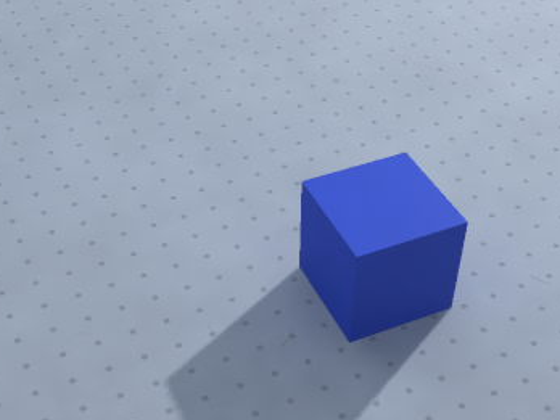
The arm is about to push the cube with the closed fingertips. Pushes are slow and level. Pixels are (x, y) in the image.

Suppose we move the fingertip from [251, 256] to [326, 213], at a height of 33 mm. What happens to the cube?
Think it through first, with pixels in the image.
In the image, it goes mostly right.
The center of mass is at [378, 245]. Projected to the push's height, it's at [379, 235].
The push's line passes above the center of mass.
Pushing right, above the center of mass, turns it clockwise.
Answer: It slides, and turns clockwise by about 25° (seen from above).
